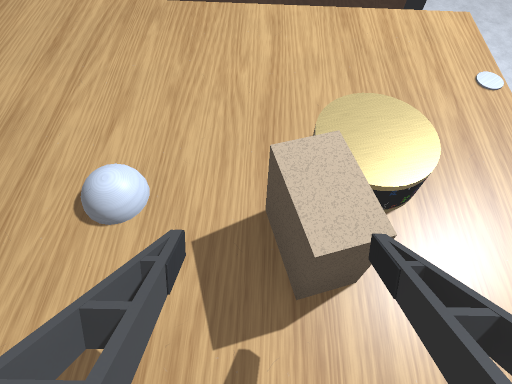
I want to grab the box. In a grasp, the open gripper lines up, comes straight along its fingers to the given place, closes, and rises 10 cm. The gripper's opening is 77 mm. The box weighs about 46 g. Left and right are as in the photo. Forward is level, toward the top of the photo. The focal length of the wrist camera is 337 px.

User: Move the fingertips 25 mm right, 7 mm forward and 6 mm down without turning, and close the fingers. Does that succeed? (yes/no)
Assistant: no

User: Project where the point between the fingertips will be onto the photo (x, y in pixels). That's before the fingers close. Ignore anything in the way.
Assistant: (332, 235)

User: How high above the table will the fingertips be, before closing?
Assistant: 73 mm
